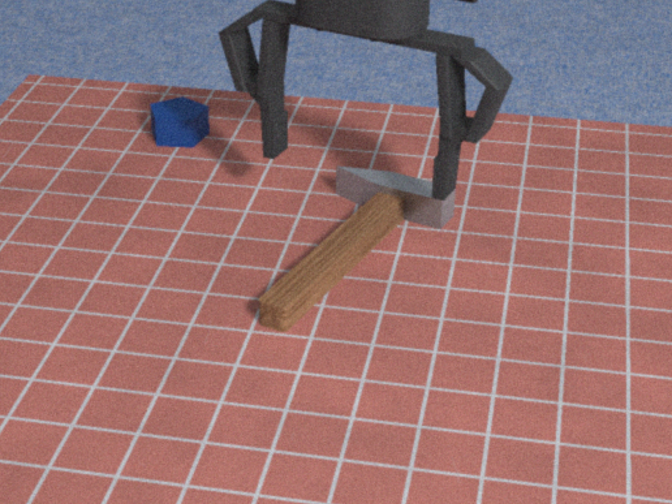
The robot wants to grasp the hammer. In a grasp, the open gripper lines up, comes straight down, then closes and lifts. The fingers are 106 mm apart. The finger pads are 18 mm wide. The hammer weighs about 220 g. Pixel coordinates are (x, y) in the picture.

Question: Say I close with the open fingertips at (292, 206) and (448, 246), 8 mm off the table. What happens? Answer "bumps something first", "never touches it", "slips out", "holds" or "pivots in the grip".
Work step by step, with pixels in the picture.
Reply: Way in: clear.
The fingers overlap it by 7 mm from their tips.
Width at the pads: 18 mm
Once gripped, the pads press on it head-on.
Weight: about 220 g
Center of mass: (395, 203), 32 mm horizontally from the middle of where it's gripped
The pads can hold that.
Answer: holds
